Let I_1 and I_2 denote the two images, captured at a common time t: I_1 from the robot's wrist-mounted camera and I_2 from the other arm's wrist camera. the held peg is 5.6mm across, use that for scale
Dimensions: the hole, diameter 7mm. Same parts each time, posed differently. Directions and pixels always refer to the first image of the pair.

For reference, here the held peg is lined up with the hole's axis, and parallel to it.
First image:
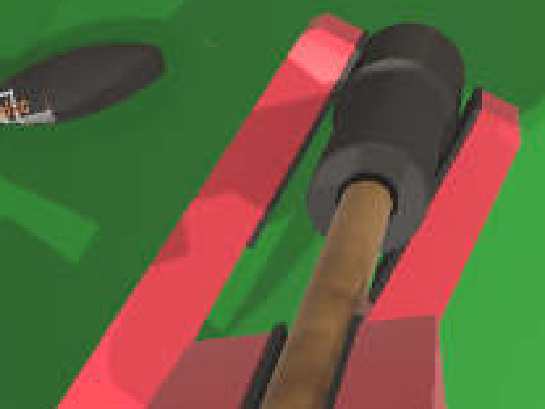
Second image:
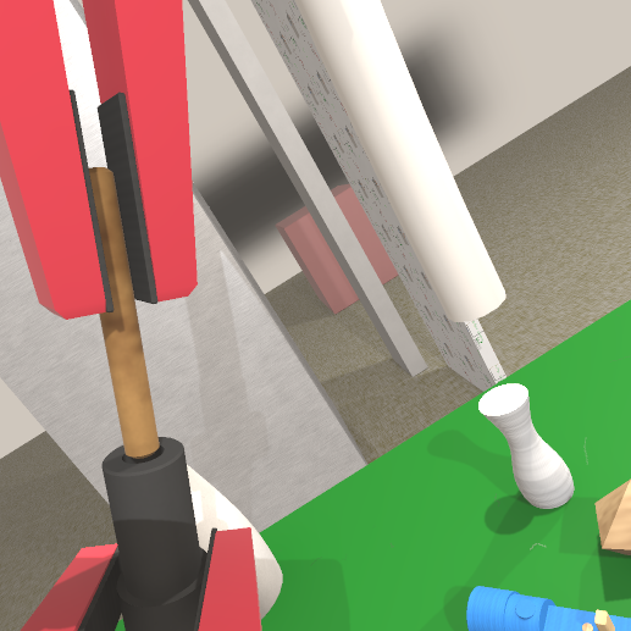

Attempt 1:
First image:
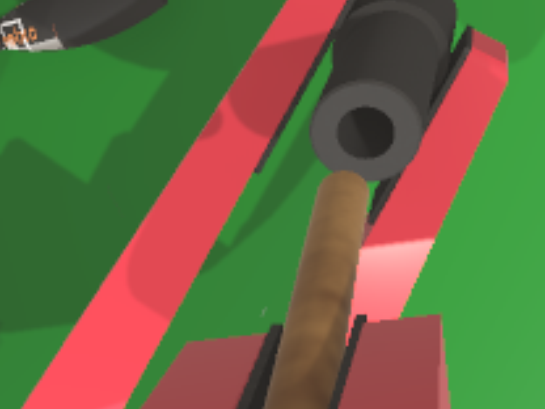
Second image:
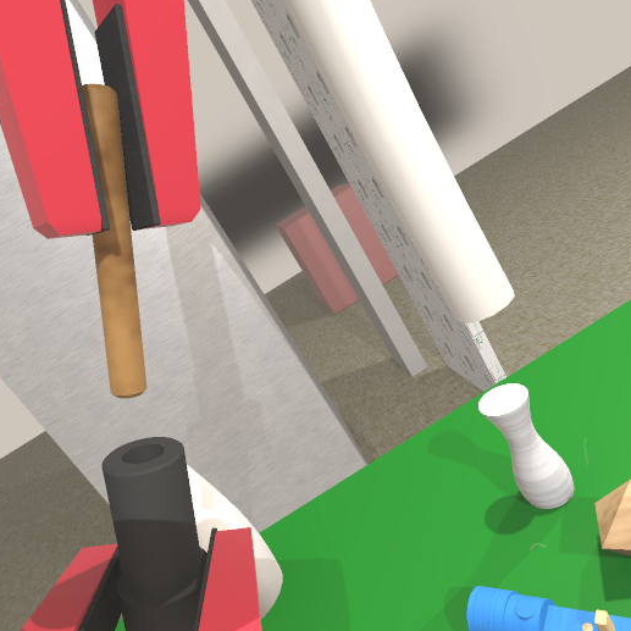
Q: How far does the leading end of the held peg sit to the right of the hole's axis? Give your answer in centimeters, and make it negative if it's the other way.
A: -0.04

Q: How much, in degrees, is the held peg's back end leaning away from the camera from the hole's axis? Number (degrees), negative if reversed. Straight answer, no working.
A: -2
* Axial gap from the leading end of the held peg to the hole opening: 1.14 cm

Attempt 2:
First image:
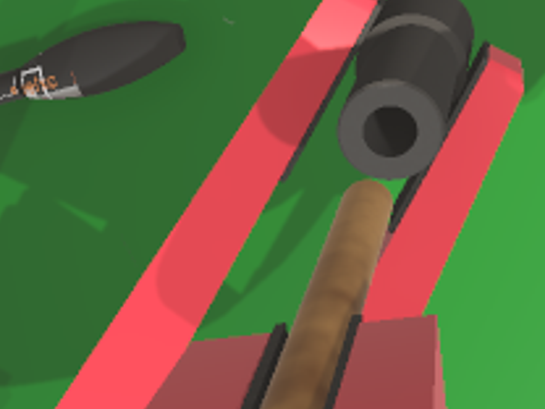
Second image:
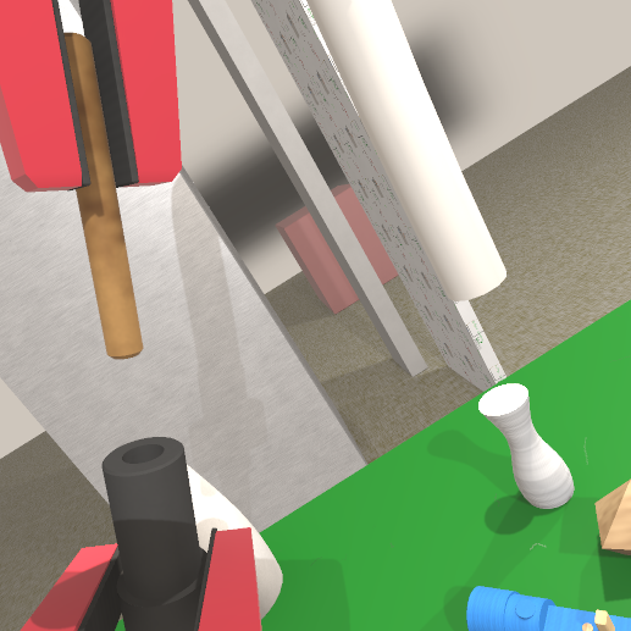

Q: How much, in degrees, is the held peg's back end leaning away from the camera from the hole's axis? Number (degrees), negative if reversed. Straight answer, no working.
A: 0
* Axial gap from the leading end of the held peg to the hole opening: 1.77 cm
